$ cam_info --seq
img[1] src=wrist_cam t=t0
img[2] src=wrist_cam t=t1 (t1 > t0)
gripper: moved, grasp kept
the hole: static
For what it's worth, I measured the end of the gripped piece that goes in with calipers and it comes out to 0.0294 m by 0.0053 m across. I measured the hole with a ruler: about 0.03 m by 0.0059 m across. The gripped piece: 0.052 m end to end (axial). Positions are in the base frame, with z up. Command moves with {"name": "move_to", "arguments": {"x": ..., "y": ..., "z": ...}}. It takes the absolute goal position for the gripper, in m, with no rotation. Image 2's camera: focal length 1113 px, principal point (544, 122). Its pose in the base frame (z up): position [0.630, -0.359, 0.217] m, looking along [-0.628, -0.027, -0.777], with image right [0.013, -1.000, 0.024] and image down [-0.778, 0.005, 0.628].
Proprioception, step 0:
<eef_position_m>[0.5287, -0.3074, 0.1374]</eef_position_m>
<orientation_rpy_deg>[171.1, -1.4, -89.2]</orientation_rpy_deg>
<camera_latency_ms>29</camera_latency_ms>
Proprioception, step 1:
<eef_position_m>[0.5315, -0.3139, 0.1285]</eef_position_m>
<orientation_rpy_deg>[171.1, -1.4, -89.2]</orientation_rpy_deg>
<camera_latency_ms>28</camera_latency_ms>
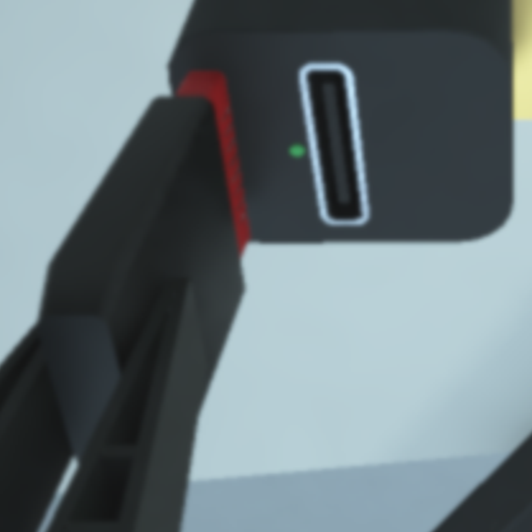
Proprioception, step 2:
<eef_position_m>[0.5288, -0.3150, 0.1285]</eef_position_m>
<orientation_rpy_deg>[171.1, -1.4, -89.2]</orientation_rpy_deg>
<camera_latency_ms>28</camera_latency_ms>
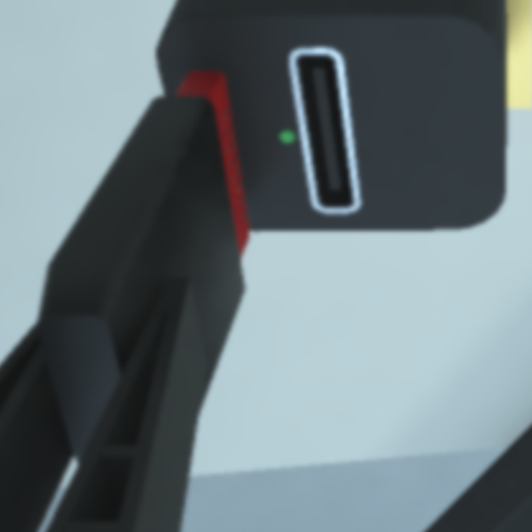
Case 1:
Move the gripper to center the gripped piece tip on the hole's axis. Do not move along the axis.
{"name": "move_to", "arguments": {"x": 0.5299, "y": -0.3301, "z": 0.1285}}

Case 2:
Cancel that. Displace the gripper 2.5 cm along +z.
{"name": "move_to", "arguments": {"x": 0.5288, "y": -0.3150, "z": 0.1535}}

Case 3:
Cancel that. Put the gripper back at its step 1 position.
{"name": "move_to", "arguments": {"x": 0.5315, "y": -0.3139, "z": 0.1285}}
